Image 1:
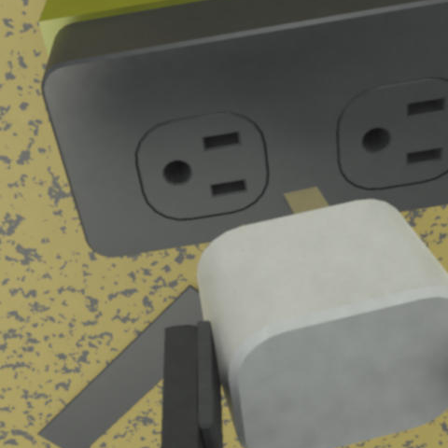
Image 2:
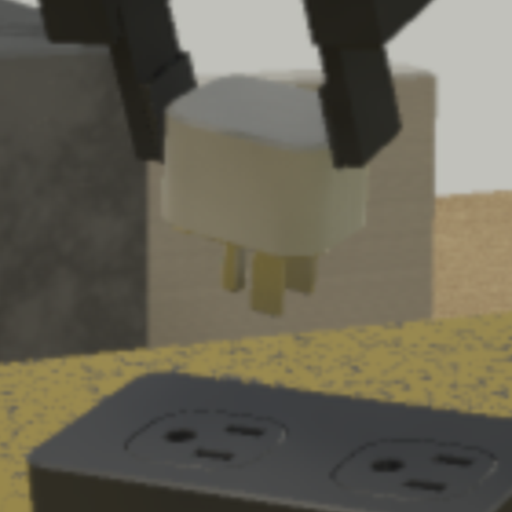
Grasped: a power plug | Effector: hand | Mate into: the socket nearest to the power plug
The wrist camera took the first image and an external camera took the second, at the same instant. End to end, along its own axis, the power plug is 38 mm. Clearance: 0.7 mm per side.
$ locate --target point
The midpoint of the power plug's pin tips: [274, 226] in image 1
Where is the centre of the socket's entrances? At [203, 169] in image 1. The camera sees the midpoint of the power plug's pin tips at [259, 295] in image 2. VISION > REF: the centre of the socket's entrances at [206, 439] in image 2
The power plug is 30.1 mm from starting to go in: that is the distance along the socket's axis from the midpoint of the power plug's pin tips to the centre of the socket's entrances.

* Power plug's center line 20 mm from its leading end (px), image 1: [310, 297]
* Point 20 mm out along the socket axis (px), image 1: [210, 220]
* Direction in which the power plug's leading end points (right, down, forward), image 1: [-0.19, -0.52, 0.83]
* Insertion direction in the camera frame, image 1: [-0.05, -0.53, 0.84]
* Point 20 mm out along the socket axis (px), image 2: [199, 344]
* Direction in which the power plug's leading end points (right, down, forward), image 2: [-0.09, 0.90, 0.42]
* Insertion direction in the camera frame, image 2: [0.03, 0.93, 0.36]
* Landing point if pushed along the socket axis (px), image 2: [268, 439]
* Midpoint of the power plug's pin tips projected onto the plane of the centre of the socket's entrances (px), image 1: [253, 146]
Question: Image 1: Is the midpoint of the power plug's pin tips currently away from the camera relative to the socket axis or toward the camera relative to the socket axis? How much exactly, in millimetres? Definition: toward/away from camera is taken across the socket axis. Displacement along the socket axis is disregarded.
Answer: 3 mm toward
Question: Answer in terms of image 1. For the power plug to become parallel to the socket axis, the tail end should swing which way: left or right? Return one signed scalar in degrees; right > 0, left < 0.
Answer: -8
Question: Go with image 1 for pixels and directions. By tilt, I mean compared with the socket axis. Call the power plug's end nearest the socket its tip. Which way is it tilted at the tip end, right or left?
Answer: left
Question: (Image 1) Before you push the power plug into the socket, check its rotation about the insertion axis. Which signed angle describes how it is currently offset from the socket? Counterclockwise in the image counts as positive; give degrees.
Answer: -2°
